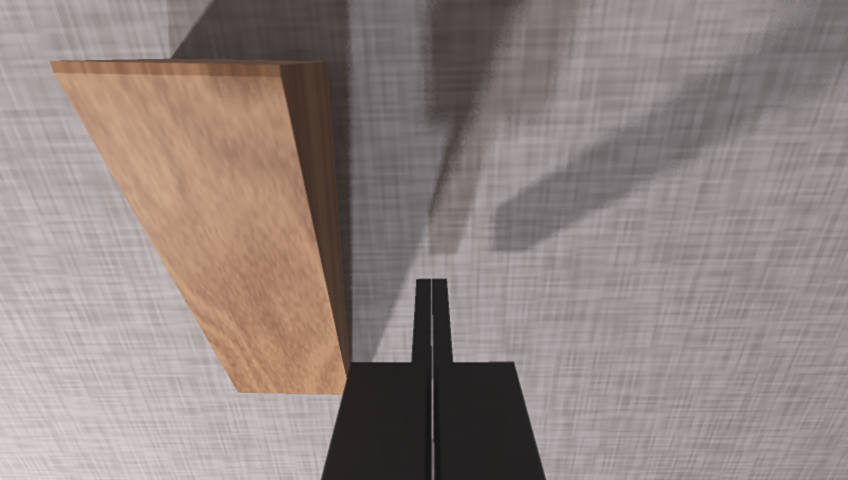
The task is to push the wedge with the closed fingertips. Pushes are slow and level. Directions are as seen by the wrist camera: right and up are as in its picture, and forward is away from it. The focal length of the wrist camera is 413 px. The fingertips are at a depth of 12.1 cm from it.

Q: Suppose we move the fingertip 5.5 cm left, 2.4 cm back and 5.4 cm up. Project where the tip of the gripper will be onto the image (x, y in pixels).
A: [199, 83]

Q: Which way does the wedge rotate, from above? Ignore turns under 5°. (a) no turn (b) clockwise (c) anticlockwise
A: c

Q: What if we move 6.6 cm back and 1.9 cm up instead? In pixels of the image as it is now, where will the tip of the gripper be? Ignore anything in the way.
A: [441, 225]

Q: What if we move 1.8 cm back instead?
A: [433, 308]
